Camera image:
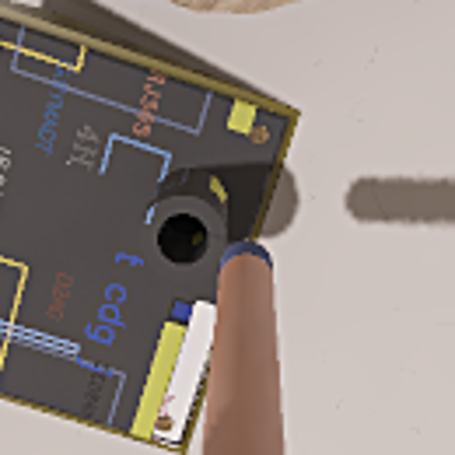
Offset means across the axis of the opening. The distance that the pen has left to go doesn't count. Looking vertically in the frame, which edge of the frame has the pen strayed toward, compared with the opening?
The top edge

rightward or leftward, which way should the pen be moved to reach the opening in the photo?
leftward

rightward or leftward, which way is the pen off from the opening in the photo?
rightward
